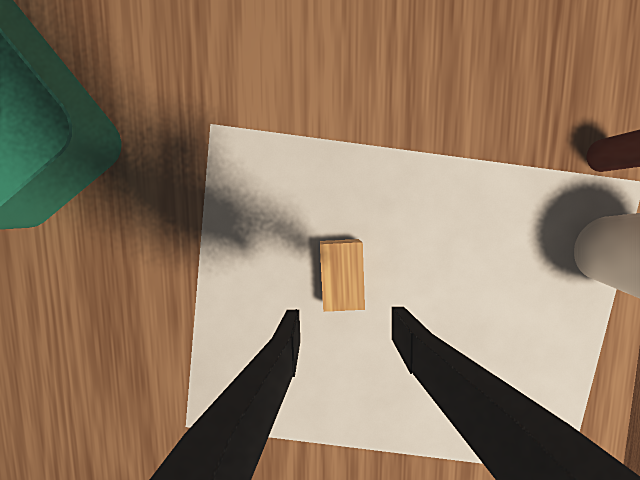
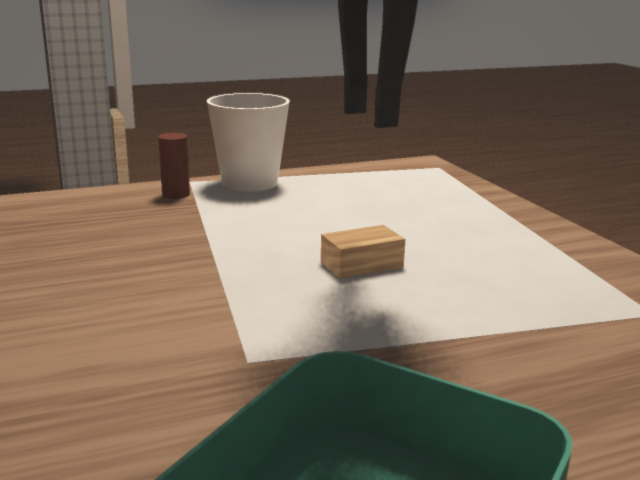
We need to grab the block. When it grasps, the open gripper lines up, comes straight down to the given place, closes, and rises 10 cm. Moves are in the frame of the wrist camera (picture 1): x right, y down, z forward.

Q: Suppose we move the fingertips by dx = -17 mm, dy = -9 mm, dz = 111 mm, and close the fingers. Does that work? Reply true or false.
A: false

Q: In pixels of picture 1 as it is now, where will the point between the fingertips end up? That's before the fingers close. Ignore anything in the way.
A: (314, 275)

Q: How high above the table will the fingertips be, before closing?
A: 9 mm
